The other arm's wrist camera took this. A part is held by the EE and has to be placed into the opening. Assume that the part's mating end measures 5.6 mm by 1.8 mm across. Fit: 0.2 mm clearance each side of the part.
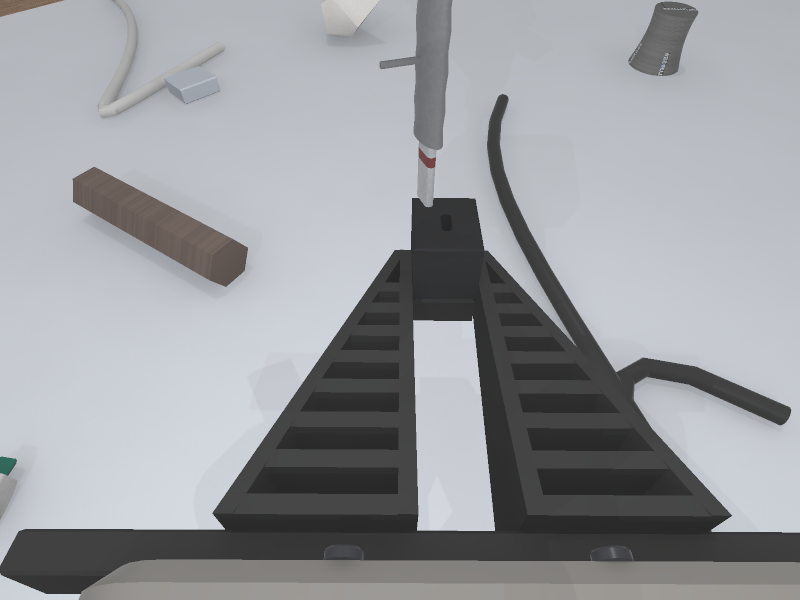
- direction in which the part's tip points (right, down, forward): [0.00, 0.68, 0.73]
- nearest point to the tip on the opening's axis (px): (448, 199)
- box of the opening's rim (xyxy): [440, 213, 452, 230]
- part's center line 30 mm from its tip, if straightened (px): (433, 44)
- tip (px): (424, 200)
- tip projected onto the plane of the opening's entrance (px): (423, 222)
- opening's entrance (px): (446, 221)
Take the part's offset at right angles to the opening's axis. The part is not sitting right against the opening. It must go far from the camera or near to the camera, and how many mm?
Far from the camera, by 0.8 mm.
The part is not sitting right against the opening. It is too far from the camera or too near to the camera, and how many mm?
Too near to the camera, by 0.8 mm.
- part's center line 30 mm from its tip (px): (432, 43)
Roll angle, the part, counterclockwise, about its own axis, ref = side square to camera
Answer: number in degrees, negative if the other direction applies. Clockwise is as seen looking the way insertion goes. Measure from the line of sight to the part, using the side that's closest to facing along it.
25
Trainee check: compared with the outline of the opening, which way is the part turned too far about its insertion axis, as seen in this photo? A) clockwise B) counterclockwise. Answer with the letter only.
B
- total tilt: 1°
